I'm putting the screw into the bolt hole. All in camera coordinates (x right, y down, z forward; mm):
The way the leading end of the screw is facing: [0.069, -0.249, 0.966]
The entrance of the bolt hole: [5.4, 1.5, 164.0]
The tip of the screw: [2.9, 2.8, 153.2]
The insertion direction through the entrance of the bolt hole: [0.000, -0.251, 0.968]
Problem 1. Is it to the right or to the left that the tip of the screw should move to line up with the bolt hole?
Right

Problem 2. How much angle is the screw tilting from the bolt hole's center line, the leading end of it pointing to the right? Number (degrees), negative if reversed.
4

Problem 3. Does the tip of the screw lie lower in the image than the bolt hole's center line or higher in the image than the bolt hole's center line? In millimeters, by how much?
Higher, 1 mm

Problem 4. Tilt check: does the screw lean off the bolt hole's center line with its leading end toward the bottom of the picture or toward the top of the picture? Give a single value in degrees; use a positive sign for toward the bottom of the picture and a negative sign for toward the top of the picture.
0
